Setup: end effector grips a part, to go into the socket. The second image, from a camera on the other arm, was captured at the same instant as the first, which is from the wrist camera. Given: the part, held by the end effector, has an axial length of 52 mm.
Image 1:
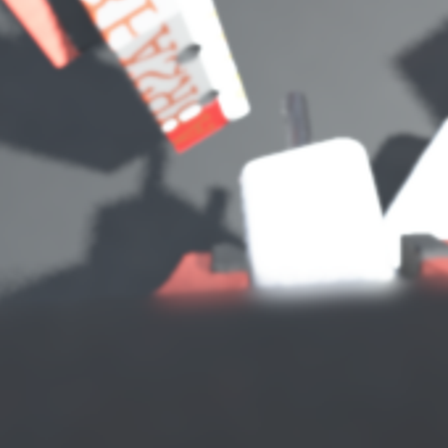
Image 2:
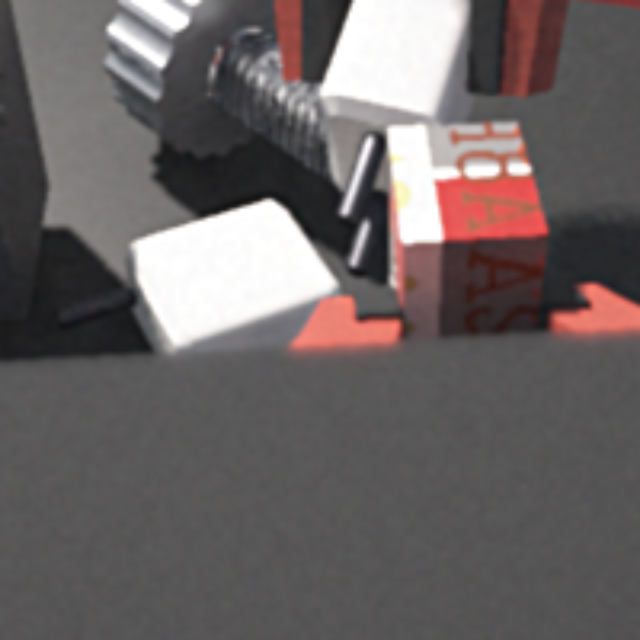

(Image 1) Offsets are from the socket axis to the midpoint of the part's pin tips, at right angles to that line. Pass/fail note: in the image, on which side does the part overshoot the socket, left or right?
Right
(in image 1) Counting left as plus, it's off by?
-11.0 mm
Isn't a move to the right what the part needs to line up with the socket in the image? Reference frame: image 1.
No
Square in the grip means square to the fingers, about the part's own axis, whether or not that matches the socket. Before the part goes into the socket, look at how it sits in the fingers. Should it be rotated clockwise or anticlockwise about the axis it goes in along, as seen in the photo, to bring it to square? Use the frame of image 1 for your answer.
It should be rotated clockwise.
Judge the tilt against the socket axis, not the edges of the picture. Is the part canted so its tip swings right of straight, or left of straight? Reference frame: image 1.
Right
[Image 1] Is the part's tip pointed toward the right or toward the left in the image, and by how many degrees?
Toward the right, 18°
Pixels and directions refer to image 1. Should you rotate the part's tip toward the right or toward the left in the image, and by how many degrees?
Toward the left, 18°
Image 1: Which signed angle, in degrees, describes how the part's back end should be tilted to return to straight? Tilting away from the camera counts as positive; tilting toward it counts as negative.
+27°
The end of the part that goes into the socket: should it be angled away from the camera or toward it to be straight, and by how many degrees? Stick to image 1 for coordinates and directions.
Toward the camera, 27°
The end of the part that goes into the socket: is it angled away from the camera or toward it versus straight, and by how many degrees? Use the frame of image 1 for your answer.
Away from the camera, 27°
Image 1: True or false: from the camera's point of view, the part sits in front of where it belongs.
False
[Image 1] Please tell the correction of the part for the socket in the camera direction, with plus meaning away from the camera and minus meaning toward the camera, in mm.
-11.5 mm
